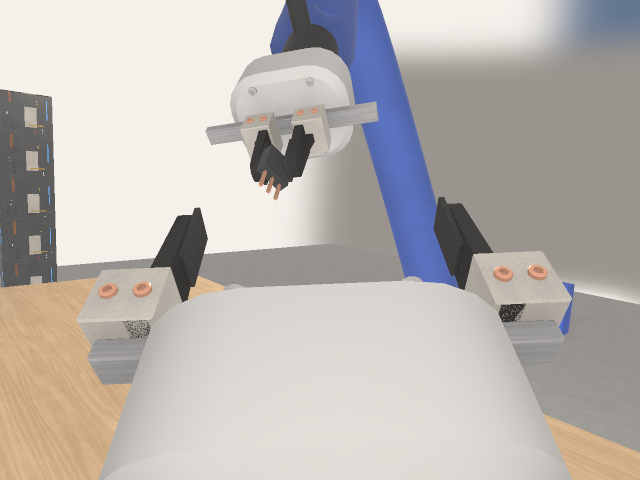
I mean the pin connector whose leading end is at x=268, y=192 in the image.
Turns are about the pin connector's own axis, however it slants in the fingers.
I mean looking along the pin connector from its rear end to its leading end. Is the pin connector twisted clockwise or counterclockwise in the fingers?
Clockwise
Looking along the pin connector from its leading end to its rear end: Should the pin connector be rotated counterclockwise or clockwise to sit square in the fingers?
Clockwise
